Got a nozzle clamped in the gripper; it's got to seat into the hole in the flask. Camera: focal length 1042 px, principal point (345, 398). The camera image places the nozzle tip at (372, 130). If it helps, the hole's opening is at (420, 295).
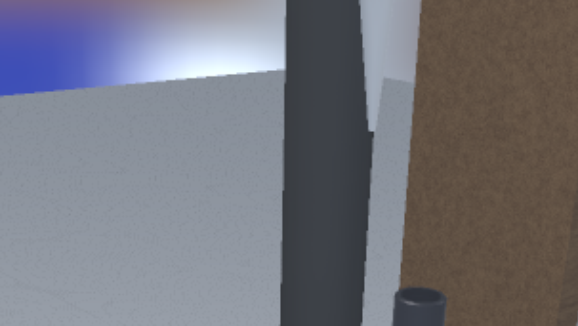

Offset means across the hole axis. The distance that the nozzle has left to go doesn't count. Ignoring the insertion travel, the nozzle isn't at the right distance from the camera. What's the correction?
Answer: Bring it closer to the camera.

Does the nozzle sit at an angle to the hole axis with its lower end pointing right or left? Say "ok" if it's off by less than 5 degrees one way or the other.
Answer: ok

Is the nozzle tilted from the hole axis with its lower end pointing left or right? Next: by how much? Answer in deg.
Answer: Right, 1 degree
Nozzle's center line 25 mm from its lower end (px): (375, 30)
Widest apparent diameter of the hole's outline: 42 px
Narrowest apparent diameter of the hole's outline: 14 px
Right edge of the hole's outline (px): (441, 296)
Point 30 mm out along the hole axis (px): (431, 173)
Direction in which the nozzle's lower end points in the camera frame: [-0.02, 0.89, 0.46]
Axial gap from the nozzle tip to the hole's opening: 32 mm
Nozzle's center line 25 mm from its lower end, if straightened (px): (378, 29)
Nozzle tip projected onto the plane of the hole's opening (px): (364, 248)
